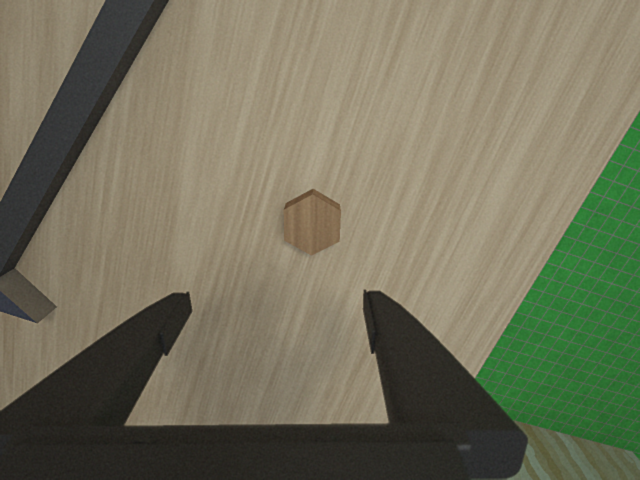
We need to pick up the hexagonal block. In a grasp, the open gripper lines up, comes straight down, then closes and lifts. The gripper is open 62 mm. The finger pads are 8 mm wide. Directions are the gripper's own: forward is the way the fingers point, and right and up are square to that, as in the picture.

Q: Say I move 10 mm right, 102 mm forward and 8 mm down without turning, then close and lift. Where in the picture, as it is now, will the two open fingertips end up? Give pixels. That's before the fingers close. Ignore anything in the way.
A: (261, 224) and (362, 223)

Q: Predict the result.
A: It's held firmly, and lifts cleanly.

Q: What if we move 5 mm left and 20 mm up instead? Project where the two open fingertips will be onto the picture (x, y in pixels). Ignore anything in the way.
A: (166, 251) and (348, 249)

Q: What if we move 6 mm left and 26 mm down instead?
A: (184, 359) and (344, 357)
